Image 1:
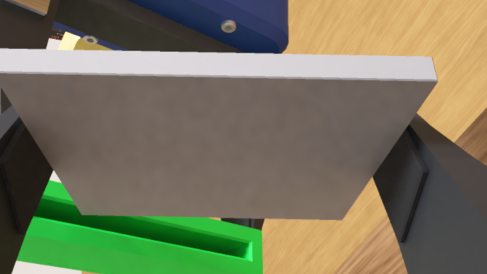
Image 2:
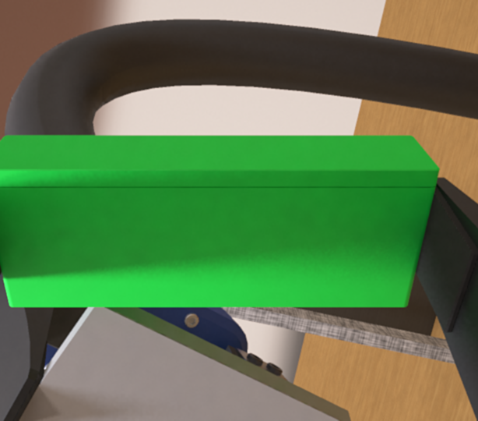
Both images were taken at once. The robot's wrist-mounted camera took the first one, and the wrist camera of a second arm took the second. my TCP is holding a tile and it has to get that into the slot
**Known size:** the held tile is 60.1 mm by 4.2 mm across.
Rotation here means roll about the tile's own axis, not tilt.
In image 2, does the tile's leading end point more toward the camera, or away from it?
toward
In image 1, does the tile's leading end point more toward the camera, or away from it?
away
